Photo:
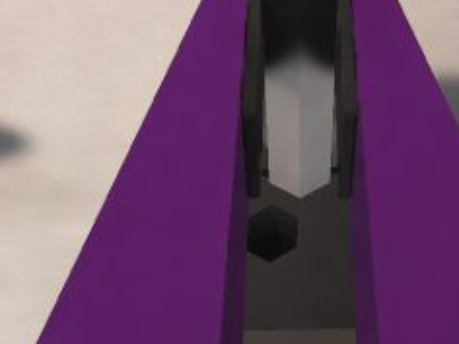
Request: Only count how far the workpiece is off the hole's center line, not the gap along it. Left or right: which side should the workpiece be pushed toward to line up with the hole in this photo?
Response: left
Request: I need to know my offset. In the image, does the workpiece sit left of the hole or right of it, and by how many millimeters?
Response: Right of it, 7.0 mm
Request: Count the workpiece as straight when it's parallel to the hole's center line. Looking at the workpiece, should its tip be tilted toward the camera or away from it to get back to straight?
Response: away
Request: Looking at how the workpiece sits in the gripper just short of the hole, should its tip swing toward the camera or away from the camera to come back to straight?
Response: Its tip should swing 3° away from the camera.
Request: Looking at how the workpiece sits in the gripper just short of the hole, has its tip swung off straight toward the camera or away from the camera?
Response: Its tip has swung 3° toward the camera.
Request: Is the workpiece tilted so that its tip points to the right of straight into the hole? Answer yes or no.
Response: no
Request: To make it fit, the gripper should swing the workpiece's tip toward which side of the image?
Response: Right
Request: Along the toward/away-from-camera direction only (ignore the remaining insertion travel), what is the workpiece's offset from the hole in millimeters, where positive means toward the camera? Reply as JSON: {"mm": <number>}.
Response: {"mm": 5.3}
